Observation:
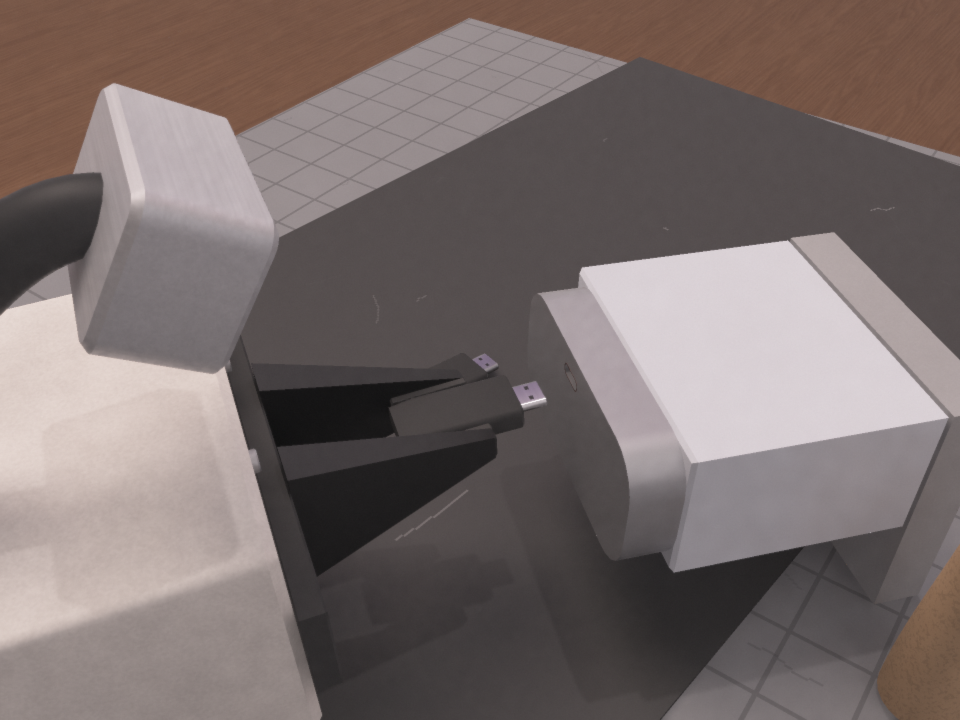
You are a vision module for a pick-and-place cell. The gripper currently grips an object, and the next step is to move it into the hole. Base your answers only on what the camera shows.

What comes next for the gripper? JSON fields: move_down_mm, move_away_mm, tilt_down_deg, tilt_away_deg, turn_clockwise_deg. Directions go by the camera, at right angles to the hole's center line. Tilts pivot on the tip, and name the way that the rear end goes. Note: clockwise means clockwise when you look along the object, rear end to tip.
{"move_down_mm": -2.8, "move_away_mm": -2.3, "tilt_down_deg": -6, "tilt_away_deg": -1, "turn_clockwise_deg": 0}
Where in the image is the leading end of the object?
(541, 393)
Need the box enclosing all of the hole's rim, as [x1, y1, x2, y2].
[565, 364, 576, 390]
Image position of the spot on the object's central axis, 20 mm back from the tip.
(463, 413)
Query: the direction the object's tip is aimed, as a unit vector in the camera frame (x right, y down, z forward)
[0.95, -0.24, 0.19]
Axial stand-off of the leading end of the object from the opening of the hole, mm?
7.3 mm
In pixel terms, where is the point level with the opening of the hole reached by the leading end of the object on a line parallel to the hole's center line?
(569, 388)
